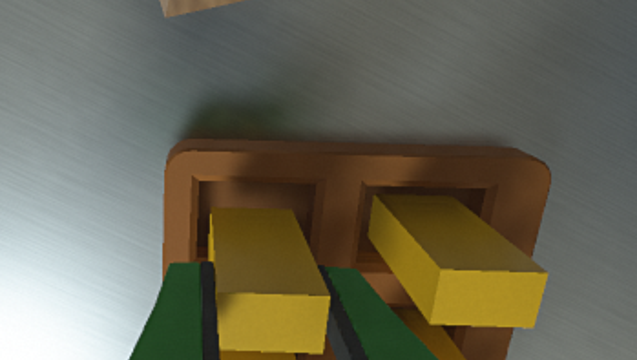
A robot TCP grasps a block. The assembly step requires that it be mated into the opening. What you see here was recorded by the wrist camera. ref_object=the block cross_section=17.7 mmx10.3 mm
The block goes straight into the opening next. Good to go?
Yes. It's lined up and straight, so slide it straight in.
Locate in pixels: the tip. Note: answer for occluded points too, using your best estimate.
(249, 230)
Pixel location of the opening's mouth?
(255, 224)
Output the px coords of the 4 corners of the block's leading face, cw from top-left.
(210, 206), (291, 209), (287, 253), (208, 250)
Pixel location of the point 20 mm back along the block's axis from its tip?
(257, 264)
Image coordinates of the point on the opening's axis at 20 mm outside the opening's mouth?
(263, 257)
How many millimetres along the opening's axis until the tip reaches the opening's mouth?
0 mm
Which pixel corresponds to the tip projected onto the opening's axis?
(255, 224)
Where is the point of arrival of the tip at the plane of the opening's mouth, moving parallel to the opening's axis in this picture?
(249, 229)
